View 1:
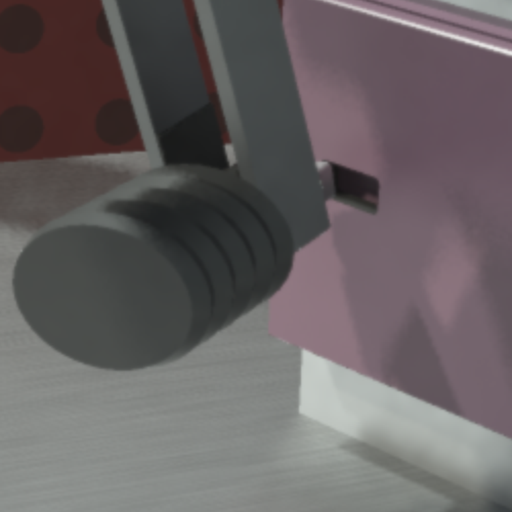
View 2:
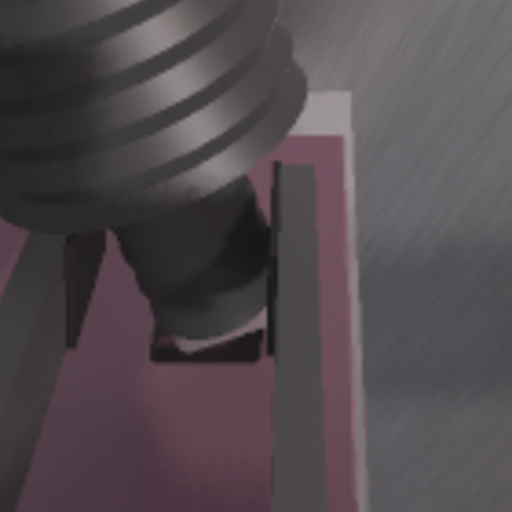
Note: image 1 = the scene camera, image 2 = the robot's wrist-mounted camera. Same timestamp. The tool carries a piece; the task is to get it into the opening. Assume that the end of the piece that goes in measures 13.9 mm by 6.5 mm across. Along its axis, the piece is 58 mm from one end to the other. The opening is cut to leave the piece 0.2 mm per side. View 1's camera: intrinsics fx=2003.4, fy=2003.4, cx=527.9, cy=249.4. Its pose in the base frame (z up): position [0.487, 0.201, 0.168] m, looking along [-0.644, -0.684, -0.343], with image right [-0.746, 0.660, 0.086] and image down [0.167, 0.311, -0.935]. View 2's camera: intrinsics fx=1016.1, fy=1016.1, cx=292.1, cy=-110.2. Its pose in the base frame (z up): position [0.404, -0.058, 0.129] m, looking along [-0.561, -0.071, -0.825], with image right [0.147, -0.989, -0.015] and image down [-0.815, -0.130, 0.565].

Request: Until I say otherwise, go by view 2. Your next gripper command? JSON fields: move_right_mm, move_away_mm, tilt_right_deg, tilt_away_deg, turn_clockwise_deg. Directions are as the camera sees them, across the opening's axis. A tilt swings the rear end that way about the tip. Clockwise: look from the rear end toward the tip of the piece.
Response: {"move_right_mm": -3.5, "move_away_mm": 2.7, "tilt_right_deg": 13, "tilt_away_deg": -6, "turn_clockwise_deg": 12}
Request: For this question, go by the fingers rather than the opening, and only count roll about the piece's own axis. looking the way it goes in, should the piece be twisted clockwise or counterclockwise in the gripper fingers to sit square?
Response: clockwise
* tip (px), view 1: (300, 178)
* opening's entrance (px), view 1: (349, 187)
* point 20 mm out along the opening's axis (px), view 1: (266, 210)
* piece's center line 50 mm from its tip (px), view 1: (130, 280)
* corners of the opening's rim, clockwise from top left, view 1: (320, 158), (380, 178), (377, 216), (318, 194)
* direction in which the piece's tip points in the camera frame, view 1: [0.42, -0.34, 0.84]
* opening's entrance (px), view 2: (206, 338)
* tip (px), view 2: (232, 315)
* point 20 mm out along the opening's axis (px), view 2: (195, 239)
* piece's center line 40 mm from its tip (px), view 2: (120, 70)
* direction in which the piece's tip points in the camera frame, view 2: [0.26, 0.83, 0.49]
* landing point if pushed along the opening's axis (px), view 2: (236, 353)
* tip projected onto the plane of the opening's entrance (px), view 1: (333, 169)
